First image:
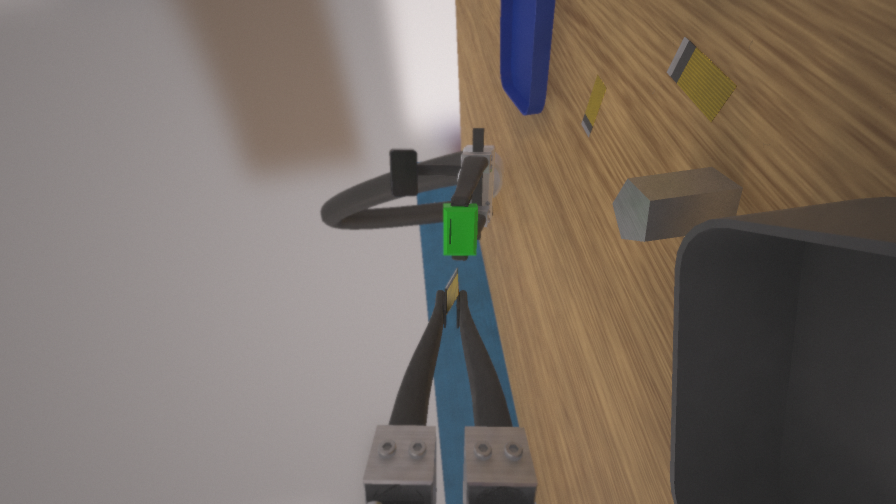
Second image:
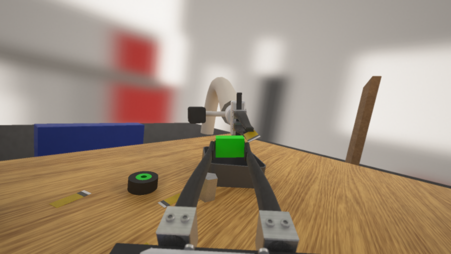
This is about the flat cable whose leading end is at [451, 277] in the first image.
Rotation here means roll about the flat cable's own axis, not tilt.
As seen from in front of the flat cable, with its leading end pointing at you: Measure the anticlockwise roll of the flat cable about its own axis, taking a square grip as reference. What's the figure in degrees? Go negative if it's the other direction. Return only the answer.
28

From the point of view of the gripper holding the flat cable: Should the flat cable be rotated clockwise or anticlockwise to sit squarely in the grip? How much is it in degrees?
anticlockwise, 28 degrees

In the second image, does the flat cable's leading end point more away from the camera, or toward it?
toward

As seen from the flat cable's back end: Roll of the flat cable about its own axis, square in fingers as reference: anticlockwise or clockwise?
clockwise

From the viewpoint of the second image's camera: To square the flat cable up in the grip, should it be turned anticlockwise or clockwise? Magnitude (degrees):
clockwise, 28 degrees
